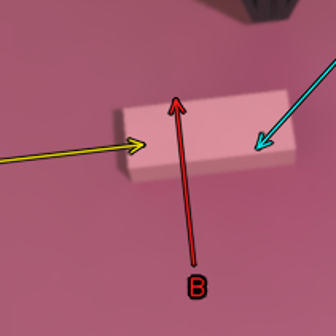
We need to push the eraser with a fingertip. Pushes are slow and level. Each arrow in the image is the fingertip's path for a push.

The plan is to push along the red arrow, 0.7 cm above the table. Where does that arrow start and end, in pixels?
From (193, 264) to (175, 99)

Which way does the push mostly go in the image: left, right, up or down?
up

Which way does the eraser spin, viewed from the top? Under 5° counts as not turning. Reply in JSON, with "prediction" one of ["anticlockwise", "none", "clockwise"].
{"prediction": "clockwise"}
